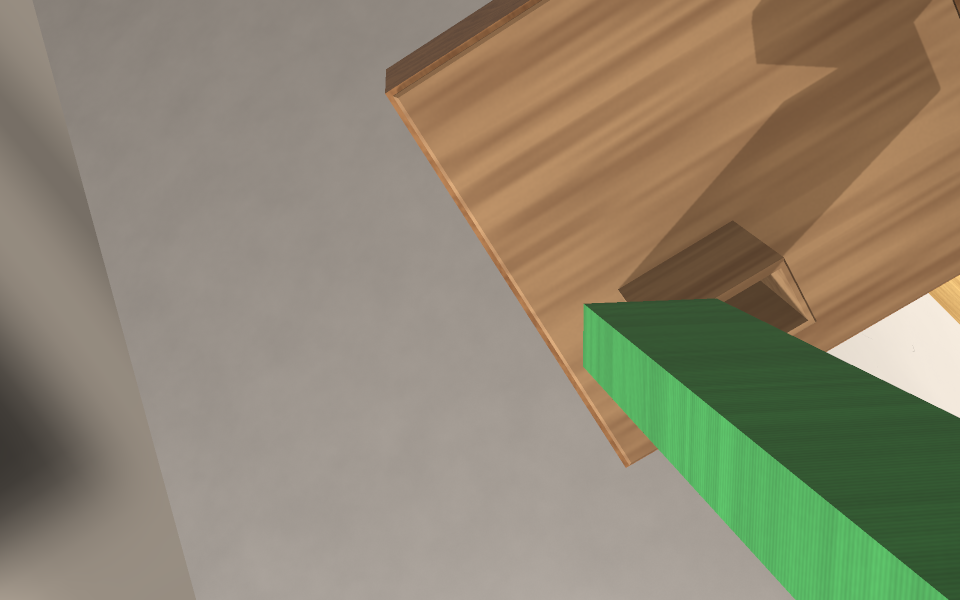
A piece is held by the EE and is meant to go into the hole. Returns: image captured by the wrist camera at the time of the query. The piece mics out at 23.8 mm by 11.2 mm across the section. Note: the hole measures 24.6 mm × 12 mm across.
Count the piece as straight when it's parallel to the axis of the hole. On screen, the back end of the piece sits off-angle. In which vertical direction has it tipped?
Up

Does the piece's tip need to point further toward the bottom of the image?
No

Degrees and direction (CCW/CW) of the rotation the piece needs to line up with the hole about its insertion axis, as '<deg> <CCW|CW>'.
32 CCW

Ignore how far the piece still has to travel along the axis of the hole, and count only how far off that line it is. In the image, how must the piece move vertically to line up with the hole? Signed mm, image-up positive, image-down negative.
-2 mm

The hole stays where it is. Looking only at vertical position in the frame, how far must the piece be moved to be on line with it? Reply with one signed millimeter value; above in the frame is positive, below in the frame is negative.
-2 mm

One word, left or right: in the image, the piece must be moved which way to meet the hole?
right

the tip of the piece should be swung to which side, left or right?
right
